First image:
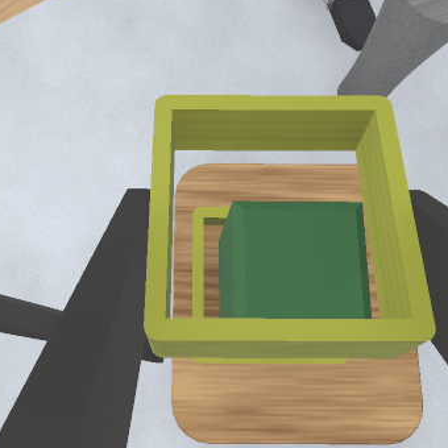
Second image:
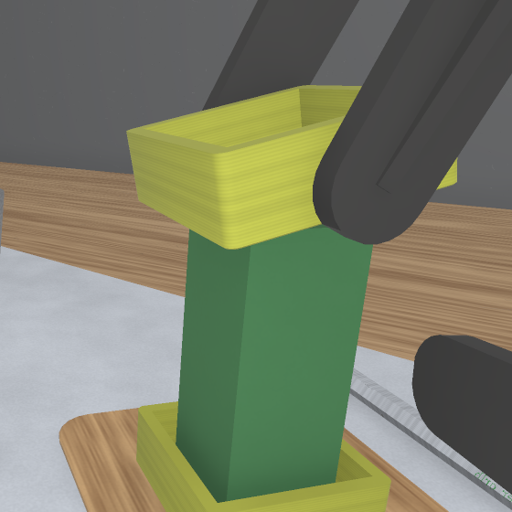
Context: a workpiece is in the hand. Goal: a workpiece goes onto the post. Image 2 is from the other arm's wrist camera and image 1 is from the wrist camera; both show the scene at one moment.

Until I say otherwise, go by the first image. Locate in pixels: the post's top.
(302, 267)
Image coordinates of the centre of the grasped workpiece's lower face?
(270, 236)
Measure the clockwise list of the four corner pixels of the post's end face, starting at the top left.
(243, 209), (355, 210), (365, 328), (246, 328)
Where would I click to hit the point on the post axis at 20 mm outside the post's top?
(326, 257)
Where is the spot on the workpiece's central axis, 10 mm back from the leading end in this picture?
(277, 215)
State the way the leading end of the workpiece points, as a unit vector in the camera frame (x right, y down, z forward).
[0.00, 0.50, 0.86]
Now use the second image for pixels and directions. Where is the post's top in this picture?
(276, 216)
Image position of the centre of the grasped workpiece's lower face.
(276, 192)
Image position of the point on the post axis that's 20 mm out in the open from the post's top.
(287, 113)
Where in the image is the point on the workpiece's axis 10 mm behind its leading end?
(271, 139)
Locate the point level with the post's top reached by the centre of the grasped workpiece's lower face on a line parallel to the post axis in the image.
(273, 225)
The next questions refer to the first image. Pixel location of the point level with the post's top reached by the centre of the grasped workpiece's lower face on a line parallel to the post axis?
(266, 241)
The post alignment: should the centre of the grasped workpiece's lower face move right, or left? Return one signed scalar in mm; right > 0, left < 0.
7
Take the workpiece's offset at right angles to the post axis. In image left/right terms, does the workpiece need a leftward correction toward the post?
No
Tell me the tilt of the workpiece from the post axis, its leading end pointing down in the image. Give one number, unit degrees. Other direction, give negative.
13
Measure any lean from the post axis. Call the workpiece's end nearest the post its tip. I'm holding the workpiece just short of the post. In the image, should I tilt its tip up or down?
Up
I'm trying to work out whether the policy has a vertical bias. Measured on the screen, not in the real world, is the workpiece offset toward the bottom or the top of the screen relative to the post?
Top
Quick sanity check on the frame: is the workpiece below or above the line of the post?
Above
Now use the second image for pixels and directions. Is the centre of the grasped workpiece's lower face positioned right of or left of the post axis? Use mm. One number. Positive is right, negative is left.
0
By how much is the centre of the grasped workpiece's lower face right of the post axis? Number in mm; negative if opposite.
0
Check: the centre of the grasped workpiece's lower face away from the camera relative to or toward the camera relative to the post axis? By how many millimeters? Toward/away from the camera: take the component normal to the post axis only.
toward, 8 mm
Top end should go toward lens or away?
away
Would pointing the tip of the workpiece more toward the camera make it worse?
No
